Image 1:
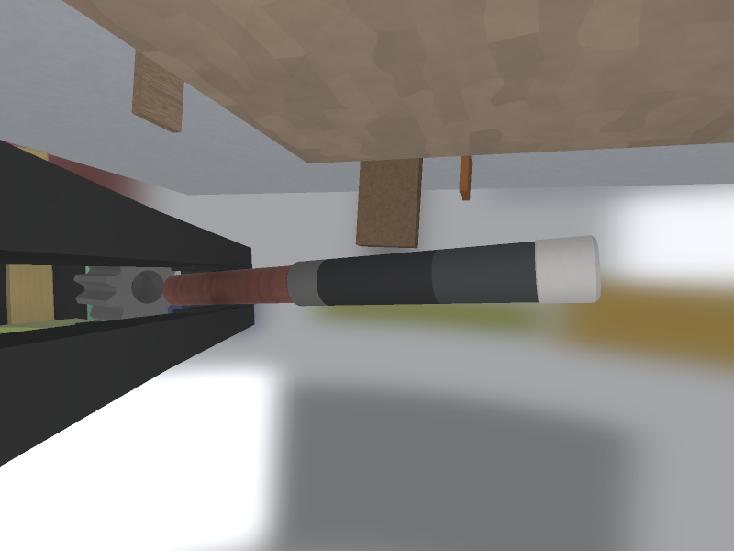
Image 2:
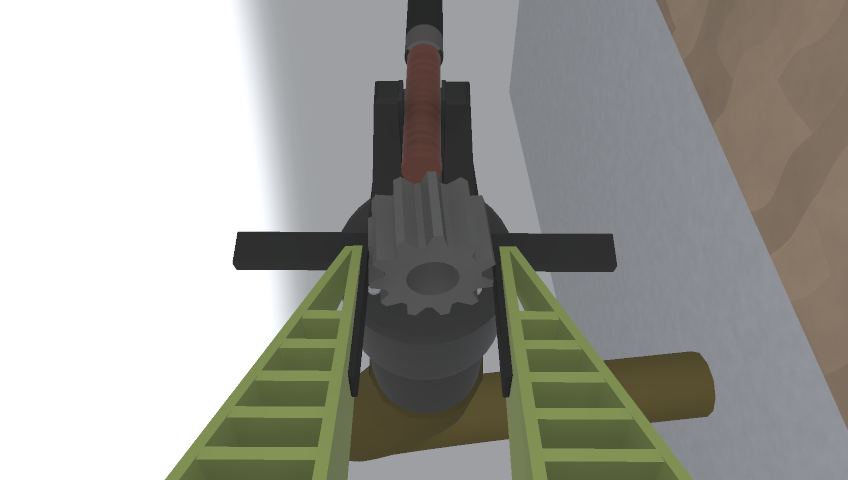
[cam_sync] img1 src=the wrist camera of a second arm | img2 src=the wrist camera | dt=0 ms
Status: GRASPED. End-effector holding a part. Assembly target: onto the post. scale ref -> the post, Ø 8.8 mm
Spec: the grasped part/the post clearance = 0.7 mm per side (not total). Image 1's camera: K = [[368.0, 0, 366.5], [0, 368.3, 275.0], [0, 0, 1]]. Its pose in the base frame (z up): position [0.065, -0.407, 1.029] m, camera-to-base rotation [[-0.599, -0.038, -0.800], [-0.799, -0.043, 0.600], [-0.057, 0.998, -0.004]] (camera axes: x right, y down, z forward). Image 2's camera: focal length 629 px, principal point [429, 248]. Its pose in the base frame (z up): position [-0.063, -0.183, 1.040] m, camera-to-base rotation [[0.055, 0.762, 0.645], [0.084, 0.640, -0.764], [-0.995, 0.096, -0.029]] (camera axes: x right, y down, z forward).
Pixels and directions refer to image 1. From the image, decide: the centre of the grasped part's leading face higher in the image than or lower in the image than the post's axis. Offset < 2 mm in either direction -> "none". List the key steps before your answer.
Leading end at [148, 286], post at [177, 290]
Gap along the axis ≈ 13.3 mm
Pushed straight on, it lands at [176, 285]
Its miss has a component of 4.8 px toward the top of the picture
Scale that way ≈ 3.48 px/mm
Offset = 4.8 / 3.48 = 1.4 mm
Answer: none
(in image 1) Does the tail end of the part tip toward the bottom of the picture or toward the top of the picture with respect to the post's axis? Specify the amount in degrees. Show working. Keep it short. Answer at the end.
Leading end at [148, 286]
10 mm back along its center line: [129, 285]
If it were straight, that would be at [129, 288]
The difference has a component of 2.4 px toward the top of the picture
At about 3.16 px/mm, that's 2.4 / 3.16 = 0.8 mm
Its tail end leans asin(0.8 / 10) = 5° that way, so its leading end points toward the bottom of the picture
Answer: 5 degrees up
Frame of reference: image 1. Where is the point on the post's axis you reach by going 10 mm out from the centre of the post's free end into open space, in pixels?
[155, 291]
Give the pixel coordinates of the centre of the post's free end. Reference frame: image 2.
[421, 171]
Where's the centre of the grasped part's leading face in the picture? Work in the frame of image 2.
[426, 215]
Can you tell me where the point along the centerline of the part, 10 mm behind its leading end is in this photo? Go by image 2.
[430, 252]
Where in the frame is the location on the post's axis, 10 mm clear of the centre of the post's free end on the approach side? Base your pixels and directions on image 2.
[420, 203]
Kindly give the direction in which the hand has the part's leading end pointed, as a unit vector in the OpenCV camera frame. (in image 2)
[-0.07, -0.76, 0.65]
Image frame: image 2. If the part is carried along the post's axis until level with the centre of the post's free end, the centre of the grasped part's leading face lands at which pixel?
[427, 171]
